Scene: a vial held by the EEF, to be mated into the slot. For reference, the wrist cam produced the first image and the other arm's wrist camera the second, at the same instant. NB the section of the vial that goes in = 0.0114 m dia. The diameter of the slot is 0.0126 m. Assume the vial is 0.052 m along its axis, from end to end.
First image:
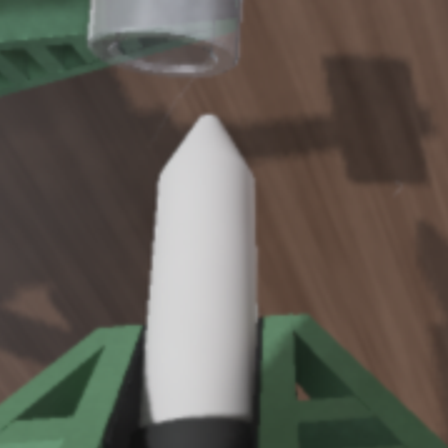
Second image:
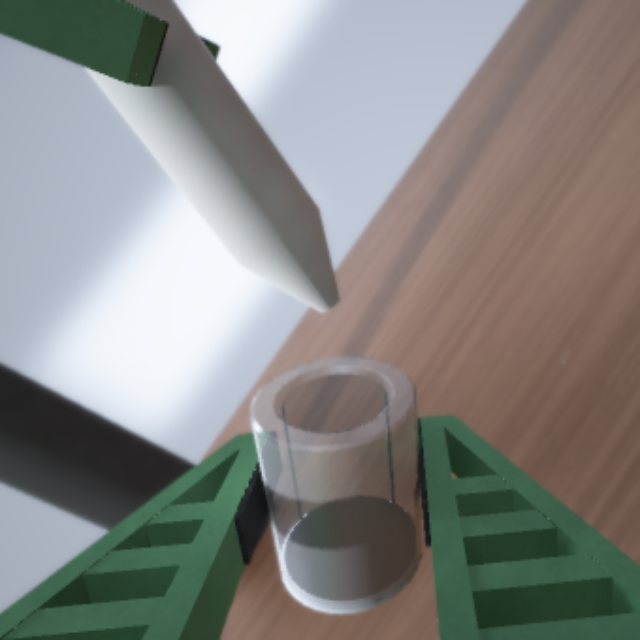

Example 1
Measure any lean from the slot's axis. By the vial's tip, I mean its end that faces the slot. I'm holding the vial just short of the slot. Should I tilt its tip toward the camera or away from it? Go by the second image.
Away from the camera.
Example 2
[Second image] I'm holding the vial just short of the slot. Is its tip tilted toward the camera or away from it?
Toward the camera.
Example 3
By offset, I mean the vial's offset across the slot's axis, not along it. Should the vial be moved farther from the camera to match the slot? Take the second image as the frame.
No
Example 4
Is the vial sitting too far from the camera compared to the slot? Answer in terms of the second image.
Yes
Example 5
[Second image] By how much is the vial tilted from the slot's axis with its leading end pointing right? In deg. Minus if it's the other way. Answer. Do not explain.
29
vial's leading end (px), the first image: (209, 123)
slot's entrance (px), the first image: (164, 56)
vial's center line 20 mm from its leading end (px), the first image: (205, 250)
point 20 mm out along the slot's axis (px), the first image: (152, 206)
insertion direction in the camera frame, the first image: [0.04, -0.98, 0.17]
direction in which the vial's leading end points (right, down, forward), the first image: [-0.07, -0.76, 0.64]
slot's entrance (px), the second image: (334, 395)
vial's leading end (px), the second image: (330, 305)
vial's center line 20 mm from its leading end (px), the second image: (225, 163)
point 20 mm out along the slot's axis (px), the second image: (315, 233)
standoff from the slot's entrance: 8.8 mm
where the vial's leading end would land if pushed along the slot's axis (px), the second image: (337, 367)
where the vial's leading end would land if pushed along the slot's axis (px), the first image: (213, 58)
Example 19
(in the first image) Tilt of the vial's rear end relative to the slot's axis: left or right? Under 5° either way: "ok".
ok
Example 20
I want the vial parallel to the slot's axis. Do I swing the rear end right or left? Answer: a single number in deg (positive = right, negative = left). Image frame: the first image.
-1
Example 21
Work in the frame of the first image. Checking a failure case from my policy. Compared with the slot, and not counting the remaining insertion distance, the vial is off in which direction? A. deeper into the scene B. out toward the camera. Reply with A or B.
B
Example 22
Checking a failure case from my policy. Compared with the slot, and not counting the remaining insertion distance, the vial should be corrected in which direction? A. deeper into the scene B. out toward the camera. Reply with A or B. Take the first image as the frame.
A
